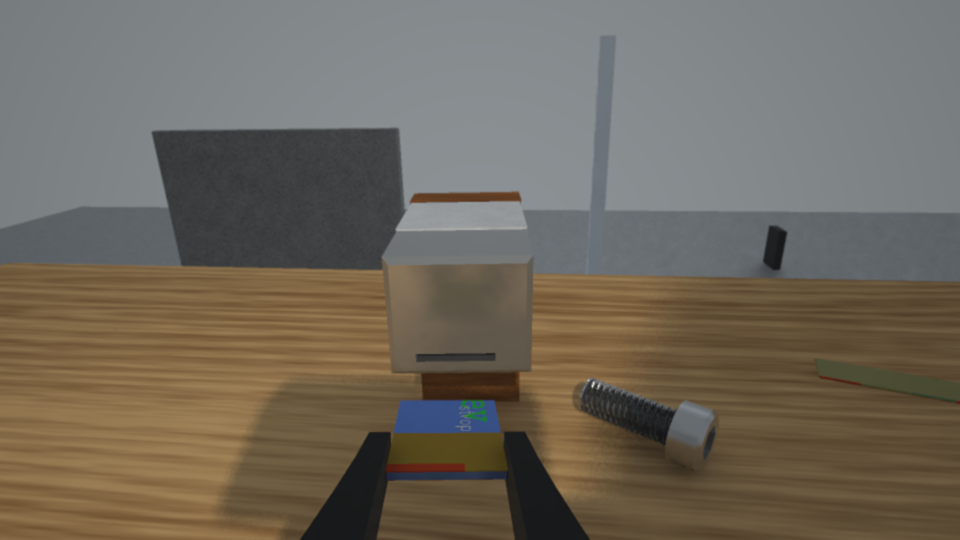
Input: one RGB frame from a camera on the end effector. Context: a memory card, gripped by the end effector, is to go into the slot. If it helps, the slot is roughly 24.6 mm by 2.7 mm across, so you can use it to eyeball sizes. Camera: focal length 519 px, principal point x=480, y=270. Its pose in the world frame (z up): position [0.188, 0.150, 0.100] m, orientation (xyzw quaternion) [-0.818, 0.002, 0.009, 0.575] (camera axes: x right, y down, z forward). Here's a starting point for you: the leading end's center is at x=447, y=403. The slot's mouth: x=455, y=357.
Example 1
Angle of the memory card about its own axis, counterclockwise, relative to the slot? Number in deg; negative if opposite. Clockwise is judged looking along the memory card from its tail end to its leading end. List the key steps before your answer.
Across its leading end, its midline runs from x=400, y=403 to x=494, y=403
Matched to the slot, that would run from x=400, y=405 to x=494, y=401
So it's rolled about 3° clockwise
Answer: -3

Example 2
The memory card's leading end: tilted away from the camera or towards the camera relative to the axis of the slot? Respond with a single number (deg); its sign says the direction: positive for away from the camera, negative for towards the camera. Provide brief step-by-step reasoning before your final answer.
If it were straight, the memory card would be seen about 34° from end-on
It's seen about 25° from end-on
Its tail end leans 34 - 25 = 9° towards the camera, so its leading end points away from the camera
Answer: 9

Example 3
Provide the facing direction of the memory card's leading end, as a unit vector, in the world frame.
[-0.07, 0.99, -0.15]

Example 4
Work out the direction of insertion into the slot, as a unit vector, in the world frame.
[0.00, 1.00, 0.00]

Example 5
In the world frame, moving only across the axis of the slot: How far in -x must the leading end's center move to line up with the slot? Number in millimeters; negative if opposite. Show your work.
Move right ≈ 0.8 mm, along [0.99, 0.00, -0.13]
Move away from the camera ≈ 2.1 mm, along [-0.13, 0.00, -0.99]
x: 0.8 × 0.99 + 2.1 × -0.13 = 0.5 mm
Answer: -0.5

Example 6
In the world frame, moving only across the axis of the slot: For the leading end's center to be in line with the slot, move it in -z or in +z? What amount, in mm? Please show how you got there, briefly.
Move right ≈ 0.8 mm, along [0.99, 0.00, -0.13]
Move away from the camera ≈ 2.1 mm, along [-0.13, 0.00, -0.99]
z: 0.8 × -0.13 + 2.1 × -0.99 = -2.2 mm
Answer: -z, 2.2 mm

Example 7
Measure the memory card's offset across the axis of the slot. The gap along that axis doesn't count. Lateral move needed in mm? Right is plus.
0.8 mm

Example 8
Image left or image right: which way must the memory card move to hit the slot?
Image right

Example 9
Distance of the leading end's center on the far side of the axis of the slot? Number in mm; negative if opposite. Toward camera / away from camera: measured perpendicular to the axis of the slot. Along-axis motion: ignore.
-2.1

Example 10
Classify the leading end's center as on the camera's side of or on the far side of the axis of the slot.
Camera's side
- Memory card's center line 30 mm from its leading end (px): x=447, y=470
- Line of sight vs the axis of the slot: 30 degrees
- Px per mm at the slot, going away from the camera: 2.9
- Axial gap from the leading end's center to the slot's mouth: 27.8 mm
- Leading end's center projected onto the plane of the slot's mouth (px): x=453, y=351
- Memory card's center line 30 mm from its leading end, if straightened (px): x=437, y=489
